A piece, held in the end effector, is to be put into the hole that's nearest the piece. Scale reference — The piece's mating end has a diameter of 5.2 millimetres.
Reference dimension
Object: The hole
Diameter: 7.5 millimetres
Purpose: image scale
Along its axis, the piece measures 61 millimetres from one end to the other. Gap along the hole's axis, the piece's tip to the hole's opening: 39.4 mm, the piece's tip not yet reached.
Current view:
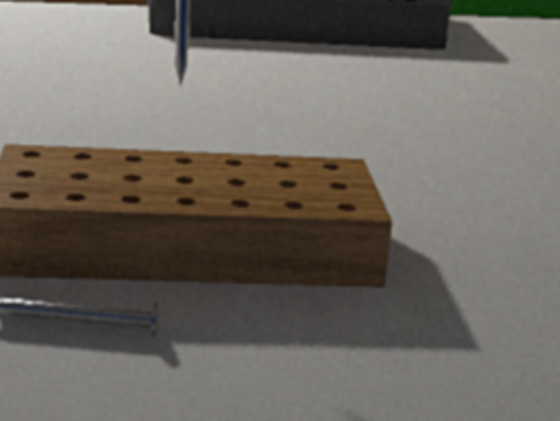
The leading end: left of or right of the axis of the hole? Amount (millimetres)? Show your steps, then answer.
Leading end at [180, 85], hole at [184, 180]
Gap along the axis ≈ 39.4 mm
Pushed straight in, it lands at [174, 180]
Its miss has a component of 10.3 px left
Scale that way ≈ 2.54 px/mm
Offset = 10.3 / 2.54 = 4.1 mm
So: left, 4.1 mm
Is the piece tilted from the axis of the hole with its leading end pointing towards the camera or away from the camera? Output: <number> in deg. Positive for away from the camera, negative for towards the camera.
-11
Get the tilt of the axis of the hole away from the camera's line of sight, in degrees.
67 degrees
